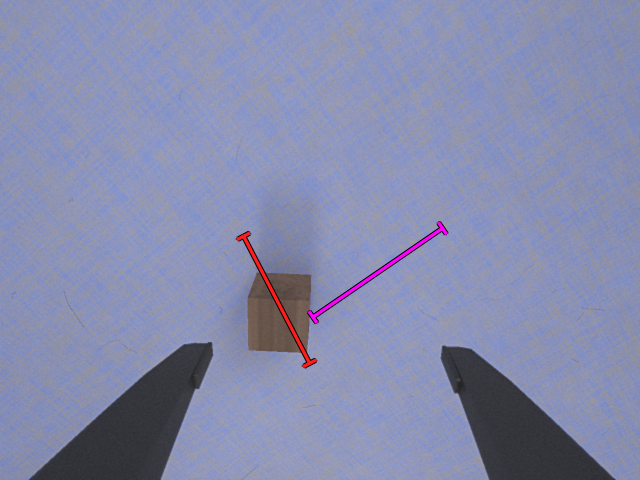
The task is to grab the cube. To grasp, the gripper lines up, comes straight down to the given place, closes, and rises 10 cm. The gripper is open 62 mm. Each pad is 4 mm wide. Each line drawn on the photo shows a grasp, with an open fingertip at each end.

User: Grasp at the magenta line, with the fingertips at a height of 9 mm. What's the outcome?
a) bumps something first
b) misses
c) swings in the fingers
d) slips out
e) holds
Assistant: a
